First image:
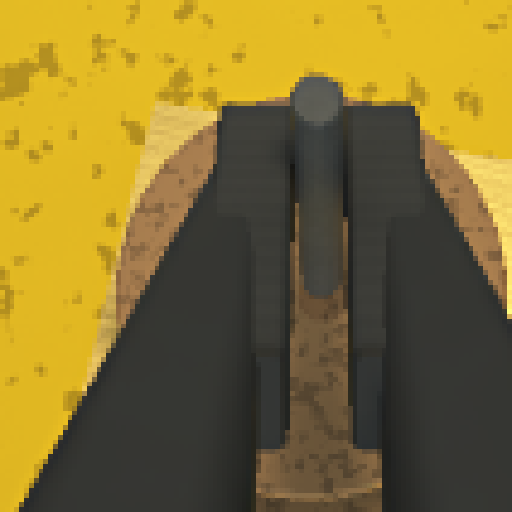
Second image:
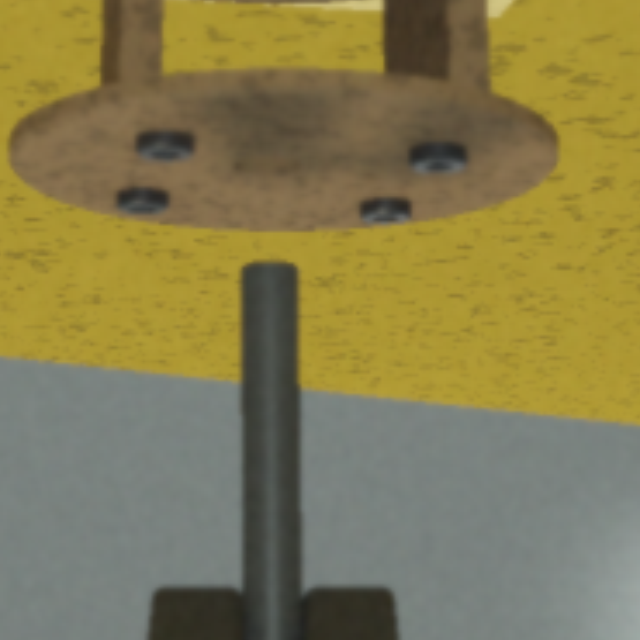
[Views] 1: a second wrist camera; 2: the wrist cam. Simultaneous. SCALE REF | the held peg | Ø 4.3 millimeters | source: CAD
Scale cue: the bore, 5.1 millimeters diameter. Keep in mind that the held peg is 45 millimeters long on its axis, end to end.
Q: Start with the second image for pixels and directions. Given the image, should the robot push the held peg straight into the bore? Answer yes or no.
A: Yes. It's lined up and straight, so guide it straight in.
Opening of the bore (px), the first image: (322, 296)
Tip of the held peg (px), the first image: (321, 275)
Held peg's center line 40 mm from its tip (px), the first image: (317, 122)
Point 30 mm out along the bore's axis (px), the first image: (323, 198)
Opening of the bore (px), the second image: (268, 166)
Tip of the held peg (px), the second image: (269, 265)
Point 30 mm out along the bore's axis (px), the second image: (267, 578)
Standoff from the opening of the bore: 7.6 mm
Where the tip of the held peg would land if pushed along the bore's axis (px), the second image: (269, 166)
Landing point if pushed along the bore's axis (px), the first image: (321, 297)
